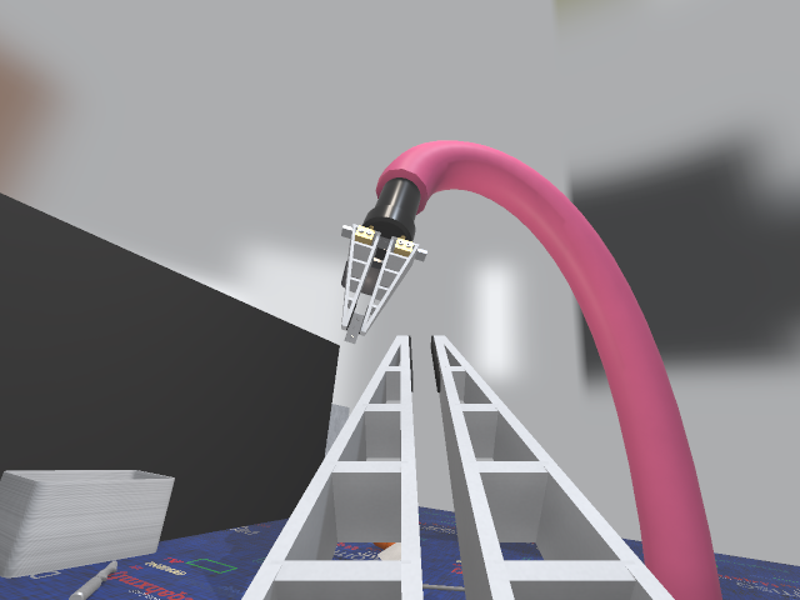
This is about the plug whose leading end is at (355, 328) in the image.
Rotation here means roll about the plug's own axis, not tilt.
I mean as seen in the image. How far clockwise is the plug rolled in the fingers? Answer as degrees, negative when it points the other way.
1
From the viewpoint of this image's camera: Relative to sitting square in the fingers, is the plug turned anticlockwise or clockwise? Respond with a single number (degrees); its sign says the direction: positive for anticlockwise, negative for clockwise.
-1
